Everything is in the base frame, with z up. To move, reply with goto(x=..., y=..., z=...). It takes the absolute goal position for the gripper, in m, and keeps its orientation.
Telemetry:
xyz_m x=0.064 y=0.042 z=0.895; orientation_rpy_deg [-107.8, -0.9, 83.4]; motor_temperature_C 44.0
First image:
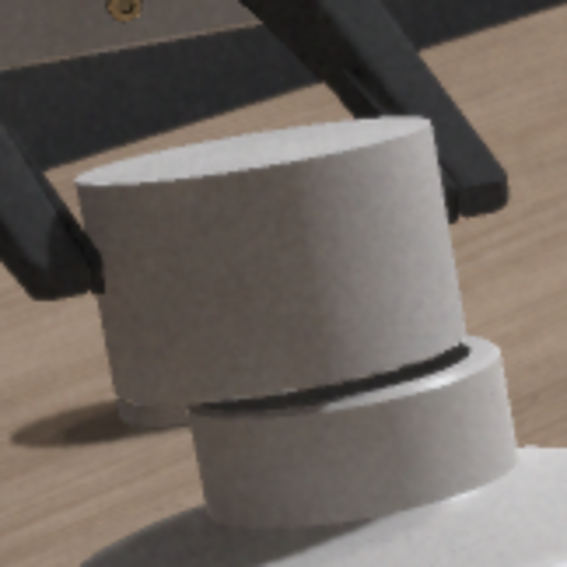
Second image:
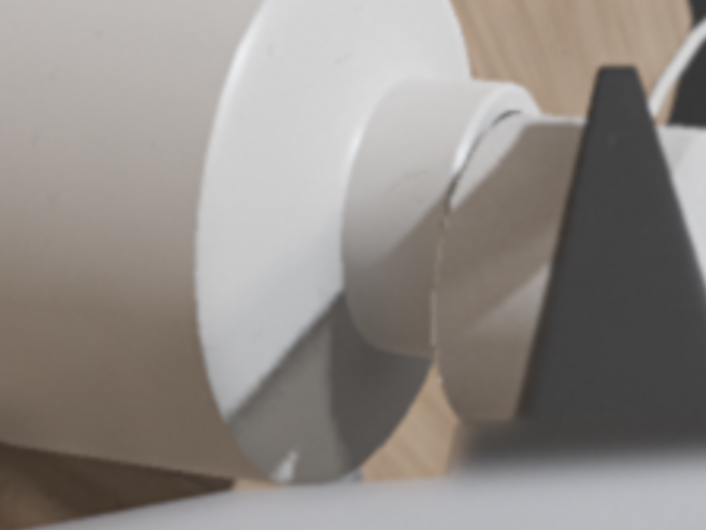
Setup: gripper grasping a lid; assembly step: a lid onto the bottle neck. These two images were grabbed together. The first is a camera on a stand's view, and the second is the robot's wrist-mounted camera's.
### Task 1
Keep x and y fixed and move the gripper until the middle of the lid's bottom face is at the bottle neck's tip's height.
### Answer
goto(x=0.064, y=0.042, z=0.894)
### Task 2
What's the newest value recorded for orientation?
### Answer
[-107.8, -0.9, 83.4]
